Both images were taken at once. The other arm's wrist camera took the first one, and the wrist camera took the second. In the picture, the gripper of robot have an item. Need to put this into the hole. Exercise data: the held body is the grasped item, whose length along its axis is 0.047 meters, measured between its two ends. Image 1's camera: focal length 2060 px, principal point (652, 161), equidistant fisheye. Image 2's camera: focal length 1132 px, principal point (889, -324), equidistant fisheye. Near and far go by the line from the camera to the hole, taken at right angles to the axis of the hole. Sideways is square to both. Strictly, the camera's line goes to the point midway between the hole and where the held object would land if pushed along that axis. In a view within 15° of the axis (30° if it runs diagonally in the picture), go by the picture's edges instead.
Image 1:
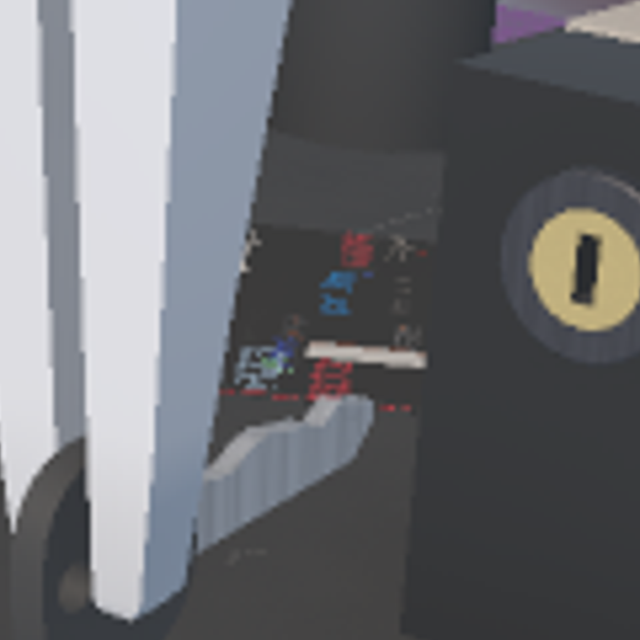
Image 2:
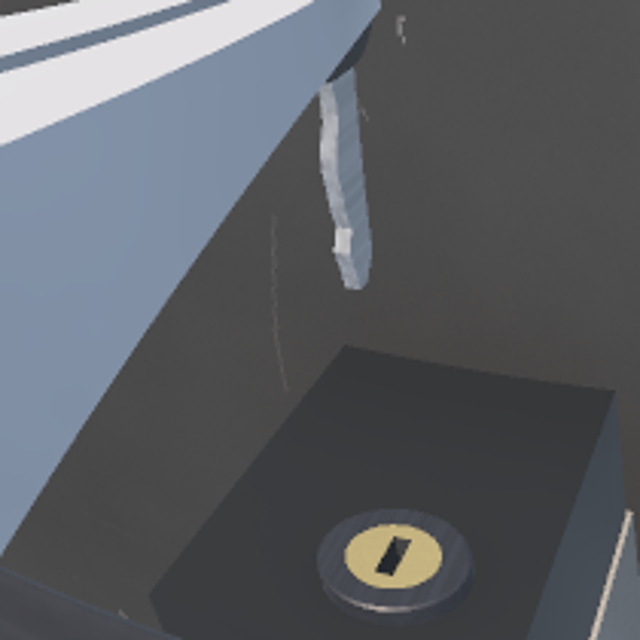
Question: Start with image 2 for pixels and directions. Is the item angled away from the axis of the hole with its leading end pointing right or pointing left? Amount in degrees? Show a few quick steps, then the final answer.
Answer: Leading end at (356, 284)
20 mm back along its center line: (338, 133)
If it were straight, that would be at (337, 134)
The difference has a component of 0.7 px right
At about 8.57 px/mm, that's 0.7 / 8.57 = 0.1 mm
Its back end leans asin(0.1 / 20) = 0° that way
Final answer: 0 degrees
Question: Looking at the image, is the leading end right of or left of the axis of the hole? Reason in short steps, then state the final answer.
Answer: Leading end at (356, 284), hole at (393, 556)
Gap along the axis ≈ 43.9 mm
Pushed straight in, it lands at (406, 545)
Its miss has a component of 15.2 px right
Scale that way ≈ 7.24 px/mm
Offset = 15.2 / 7.24 = 2.1 mm
Final answer: Right
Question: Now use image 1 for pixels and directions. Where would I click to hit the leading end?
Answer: (362, 408)
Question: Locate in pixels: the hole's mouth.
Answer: (586, 270)
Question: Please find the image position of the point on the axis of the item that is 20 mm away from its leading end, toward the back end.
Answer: (235, 481)
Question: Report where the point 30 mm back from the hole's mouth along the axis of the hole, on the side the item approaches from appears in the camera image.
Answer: (450, 342)
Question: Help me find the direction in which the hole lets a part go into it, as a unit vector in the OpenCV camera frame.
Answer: [0.40, -0.18, 0.90]
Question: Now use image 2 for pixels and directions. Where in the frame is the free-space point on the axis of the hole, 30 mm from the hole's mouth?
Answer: (356, 387)
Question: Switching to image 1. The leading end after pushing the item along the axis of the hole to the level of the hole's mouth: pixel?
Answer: (575, 292)
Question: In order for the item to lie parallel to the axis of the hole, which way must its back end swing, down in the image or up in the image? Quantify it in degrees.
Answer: 1 degree up
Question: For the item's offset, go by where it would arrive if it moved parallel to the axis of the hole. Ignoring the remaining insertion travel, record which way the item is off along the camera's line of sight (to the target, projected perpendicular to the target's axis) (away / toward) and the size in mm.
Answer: Away, 2.4 mm
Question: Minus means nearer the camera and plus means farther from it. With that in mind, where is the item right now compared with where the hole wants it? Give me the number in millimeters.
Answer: +2.4 mm
